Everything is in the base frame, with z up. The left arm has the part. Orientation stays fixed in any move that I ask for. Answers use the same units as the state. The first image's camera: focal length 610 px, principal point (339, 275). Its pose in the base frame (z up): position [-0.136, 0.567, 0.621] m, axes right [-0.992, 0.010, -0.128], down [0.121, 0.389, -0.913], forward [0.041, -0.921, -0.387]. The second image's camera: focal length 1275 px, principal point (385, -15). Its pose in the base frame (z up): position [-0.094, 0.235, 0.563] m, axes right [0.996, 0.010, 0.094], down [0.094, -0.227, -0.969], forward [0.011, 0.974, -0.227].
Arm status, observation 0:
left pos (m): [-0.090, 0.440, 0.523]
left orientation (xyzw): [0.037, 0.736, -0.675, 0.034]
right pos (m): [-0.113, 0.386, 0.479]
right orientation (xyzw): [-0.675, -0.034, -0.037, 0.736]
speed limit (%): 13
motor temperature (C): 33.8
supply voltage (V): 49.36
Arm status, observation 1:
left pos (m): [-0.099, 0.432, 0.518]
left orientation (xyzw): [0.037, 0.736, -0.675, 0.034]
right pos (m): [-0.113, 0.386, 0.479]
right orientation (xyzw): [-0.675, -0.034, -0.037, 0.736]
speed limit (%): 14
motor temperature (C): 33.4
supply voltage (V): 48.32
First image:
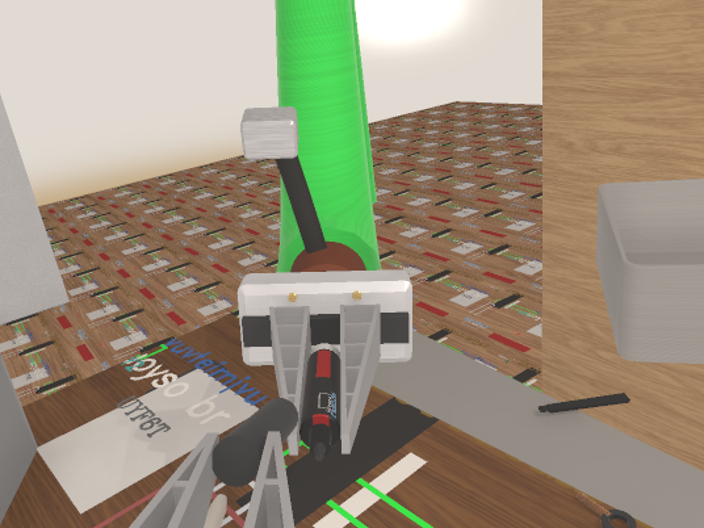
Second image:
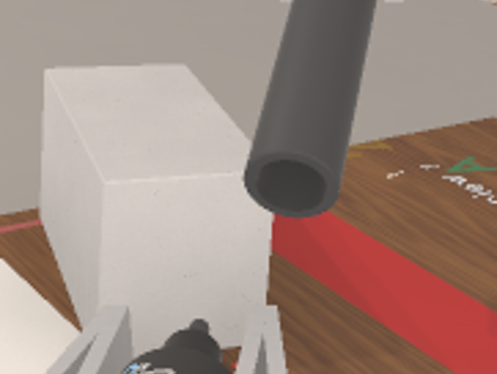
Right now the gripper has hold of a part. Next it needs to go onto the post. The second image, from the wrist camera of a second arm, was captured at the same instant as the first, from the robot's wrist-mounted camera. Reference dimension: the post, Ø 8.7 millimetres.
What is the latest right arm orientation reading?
[-0.675, -0.034, -0.037, 0.736]
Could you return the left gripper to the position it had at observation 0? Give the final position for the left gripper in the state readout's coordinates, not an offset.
[-0.090, 0.440, 0.523]
